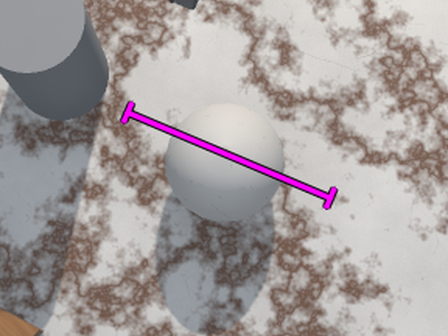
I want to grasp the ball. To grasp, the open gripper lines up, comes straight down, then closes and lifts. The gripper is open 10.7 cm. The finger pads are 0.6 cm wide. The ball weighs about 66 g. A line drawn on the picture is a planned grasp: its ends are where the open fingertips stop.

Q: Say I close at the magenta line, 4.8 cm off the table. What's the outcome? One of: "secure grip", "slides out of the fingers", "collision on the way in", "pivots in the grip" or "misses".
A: slides out of the fingers
